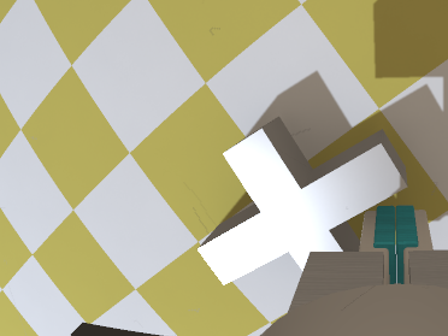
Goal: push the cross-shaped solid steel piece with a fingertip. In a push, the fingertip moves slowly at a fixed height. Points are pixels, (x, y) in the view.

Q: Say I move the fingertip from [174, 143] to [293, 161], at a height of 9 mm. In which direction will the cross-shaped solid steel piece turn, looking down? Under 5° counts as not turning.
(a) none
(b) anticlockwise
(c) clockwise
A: c
